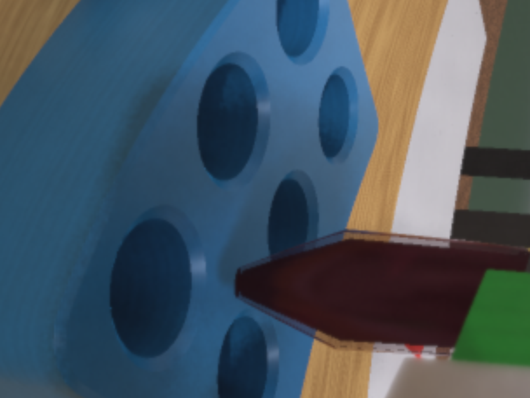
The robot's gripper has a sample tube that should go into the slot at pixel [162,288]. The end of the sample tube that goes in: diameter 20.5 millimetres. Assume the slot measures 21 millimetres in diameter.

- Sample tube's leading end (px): (237, 282)
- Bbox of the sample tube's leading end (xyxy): [234, 267, 241, 298]
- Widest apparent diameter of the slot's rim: 141 px
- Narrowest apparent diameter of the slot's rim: 81 px
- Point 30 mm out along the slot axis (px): (331, 296)
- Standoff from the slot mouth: 4.8 mm
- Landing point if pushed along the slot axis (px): (215, 281)

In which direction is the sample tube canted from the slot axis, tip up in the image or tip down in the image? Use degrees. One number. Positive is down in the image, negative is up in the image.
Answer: -1

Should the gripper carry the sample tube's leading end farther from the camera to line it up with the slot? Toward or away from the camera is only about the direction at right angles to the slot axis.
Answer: No

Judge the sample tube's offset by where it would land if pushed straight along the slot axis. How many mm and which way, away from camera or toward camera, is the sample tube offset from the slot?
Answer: 15.4 mm away from the camera.

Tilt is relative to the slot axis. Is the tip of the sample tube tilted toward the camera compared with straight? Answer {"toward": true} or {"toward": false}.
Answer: {"toward": true}

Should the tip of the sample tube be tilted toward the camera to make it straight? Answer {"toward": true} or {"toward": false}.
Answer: {"toward": false}
